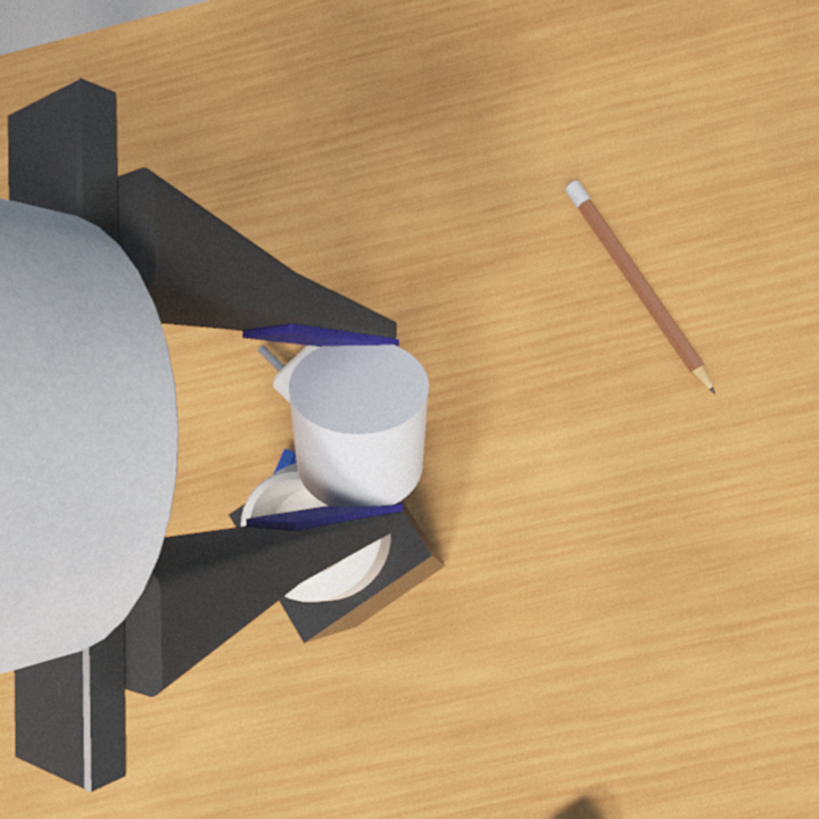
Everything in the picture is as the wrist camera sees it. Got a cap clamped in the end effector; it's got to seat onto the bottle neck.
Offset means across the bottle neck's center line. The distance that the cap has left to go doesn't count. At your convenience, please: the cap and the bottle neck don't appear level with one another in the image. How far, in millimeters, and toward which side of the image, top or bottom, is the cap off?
Toward the top, 12.0 mm
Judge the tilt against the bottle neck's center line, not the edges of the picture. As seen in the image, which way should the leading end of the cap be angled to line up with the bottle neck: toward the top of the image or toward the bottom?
top
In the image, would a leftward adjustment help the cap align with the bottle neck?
Yes
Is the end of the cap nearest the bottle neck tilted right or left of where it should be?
left
